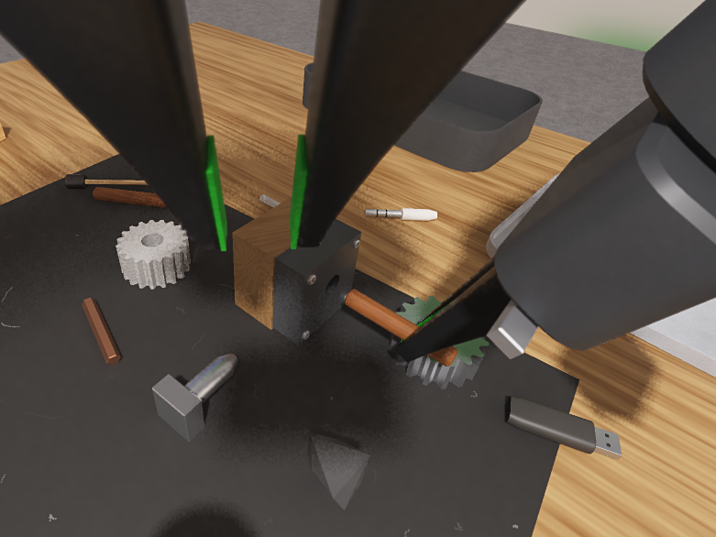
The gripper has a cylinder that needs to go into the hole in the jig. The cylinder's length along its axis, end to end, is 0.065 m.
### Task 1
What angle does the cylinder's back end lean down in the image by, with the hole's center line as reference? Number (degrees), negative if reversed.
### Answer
0.0

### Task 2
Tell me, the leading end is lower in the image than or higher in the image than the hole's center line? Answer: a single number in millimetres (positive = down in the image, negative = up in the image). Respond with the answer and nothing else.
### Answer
0.7

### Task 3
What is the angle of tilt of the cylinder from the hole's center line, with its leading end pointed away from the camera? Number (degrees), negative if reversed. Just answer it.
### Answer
0.0

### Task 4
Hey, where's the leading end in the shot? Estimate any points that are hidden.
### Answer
(348, 296)

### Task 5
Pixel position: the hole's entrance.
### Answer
(332, 285)

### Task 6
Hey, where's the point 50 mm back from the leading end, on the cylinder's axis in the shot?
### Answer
(426, 342)

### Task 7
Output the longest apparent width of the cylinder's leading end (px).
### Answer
14 px

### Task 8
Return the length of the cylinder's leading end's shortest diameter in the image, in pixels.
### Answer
5 px

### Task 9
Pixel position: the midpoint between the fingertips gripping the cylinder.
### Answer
(412, 342)

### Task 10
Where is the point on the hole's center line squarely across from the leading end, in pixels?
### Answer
(349, 295)

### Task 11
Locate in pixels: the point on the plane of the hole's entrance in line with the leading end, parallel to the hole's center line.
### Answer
(331, 286)

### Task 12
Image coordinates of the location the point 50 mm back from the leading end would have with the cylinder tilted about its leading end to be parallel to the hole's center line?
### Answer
(426, 342)
